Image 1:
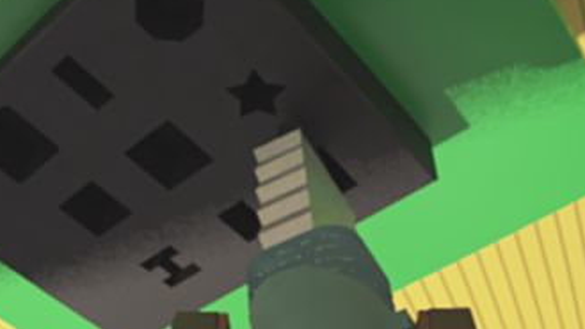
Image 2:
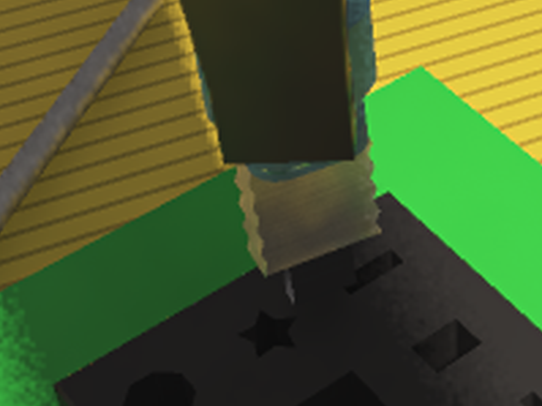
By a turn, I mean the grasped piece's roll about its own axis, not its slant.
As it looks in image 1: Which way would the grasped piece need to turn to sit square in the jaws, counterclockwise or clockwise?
Clockwise
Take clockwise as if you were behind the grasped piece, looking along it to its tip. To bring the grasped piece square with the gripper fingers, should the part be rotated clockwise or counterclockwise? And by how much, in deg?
Clockwise, 26°
